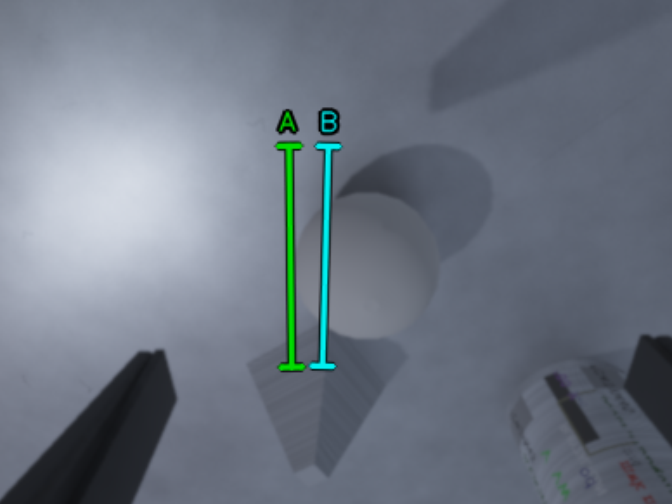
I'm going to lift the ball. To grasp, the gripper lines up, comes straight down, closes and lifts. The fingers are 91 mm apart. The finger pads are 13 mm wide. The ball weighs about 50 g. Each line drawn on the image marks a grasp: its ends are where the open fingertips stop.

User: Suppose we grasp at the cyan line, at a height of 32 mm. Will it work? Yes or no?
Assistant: Yes
